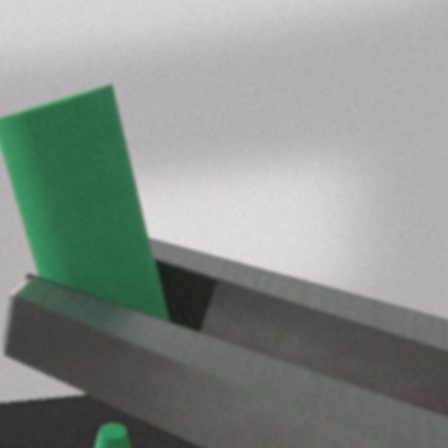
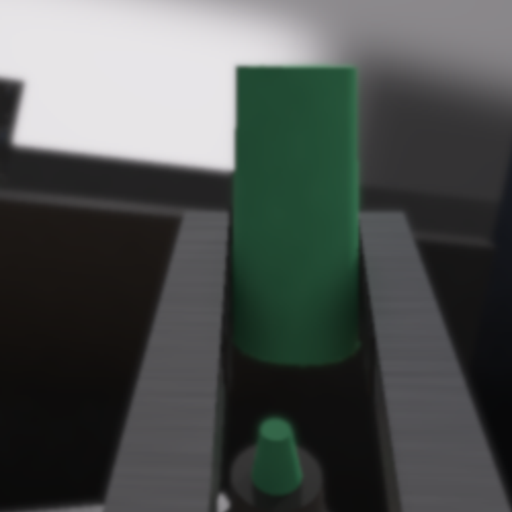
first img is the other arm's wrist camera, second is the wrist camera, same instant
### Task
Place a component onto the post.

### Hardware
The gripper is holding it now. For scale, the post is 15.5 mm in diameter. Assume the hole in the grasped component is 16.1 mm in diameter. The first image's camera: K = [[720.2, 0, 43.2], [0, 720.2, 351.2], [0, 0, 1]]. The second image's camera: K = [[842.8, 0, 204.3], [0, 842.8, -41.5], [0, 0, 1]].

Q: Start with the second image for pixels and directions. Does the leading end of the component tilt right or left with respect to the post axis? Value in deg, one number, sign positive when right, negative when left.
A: -1
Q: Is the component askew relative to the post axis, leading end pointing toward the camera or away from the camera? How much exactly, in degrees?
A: toward, 15°
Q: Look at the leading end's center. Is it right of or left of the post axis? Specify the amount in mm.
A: right, 3.0 mm
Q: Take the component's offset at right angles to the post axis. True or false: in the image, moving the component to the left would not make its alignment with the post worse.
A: True
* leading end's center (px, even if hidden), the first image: x=117, y=349
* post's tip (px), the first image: x=112, y=430
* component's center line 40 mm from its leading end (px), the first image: x=53, y=109
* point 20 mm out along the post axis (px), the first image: x=113, y=327
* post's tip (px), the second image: x=275, y=429
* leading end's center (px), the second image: x=295, y=342
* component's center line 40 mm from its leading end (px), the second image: x=295, y=72
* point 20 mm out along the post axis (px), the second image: x=274, y=309
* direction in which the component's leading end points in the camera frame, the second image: [-0.01, 0.99, -0.10]
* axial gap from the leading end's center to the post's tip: 14.5 mm
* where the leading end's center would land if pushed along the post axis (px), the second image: x=295, y=428
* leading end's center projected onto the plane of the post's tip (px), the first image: x=116, y=421
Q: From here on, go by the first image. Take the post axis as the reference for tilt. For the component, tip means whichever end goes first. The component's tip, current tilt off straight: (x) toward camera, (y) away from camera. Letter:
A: x
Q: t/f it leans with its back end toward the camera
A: false
